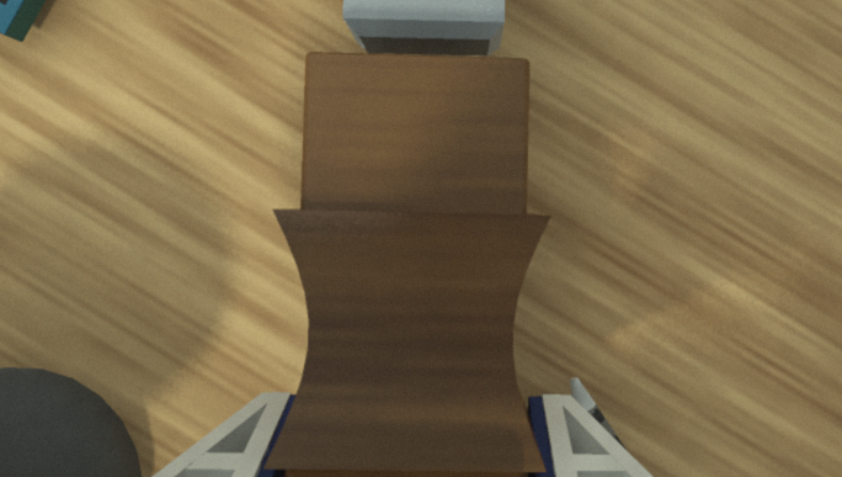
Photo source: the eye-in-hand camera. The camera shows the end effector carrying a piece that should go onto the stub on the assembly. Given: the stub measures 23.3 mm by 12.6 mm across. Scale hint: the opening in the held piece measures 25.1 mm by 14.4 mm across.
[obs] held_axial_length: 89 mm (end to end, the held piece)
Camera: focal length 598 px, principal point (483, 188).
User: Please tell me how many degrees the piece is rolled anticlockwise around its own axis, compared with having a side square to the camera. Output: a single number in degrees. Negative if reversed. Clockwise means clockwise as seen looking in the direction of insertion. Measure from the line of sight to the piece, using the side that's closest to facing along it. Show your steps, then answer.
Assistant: Across its leading end, its midline runs from (320, 68) to (524, 73)
Square to the camera, that would run from (319, 66) to (523, 75)
So it's rolled about 5° anticlockwise
Answer: 5

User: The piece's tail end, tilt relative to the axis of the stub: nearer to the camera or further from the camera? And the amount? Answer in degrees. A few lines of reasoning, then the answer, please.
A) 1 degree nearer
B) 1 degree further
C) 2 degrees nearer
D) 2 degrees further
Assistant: Leading end at (423, 71)
50 mm back along its center line: (413, 413)
If it were straight, that would be at (415, 417)
The difference has a component of 3.5 px further from the camera
At about 2.2 px/mm, that's 3.5 / 2.2 = 1.6 mm
Its tail end leans asin(1.6 / 50) = 2° that way, so its leading end points nearer to the camera
Answer: D

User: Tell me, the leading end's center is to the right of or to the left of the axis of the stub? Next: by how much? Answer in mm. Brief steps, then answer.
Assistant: Leading end at (423, 71), stub at (426, 46)
Gap along the axis ≈ 4.8 mm
Pushed straight on, it lands at (423, 39)
Its miss has a component of 2.9 px to the left
Scale that way ≈ 6.64 px/mm
Offset = 2.9 / 6.64 = 0.4 mm
Answer: 0.4 mm left

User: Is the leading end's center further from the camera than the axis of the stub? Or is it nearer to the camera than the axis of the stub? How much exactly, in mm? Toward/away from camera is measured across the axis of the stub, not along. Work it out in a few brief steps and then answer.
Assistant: Leading end at (423, 71), stub at (426, 46)
Gap along the axis ≈ 4.8 mm
Pushed straight on, it lands at (423, 39)
Its miss has a component of 7.5 px nearer to the camera
Scale that way ≈ 2.0 px/mm
Offset = 7.5 / 2.0 = 3.8 mm
Answer: 3.8 mm nearer

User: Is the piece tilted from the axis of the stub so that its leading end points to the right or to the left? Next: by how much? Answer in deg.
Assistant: 0 degrees
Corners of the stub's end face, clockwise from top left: (358, 36), (489, 39), (487, 55), (368, 53)
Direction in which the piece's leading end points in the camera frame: [0.02, -1.00, 0.03]
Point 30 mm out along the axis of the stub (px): (422, 241)
